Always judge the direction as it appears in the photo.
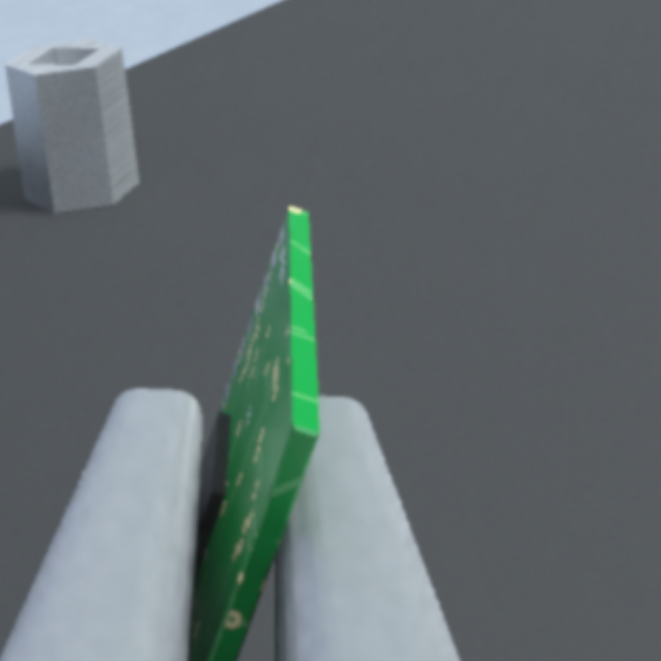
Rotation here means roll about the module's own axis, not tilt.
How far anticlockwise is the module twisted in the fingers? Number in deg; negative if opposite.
-16
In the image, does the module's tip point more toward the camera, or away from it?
Away
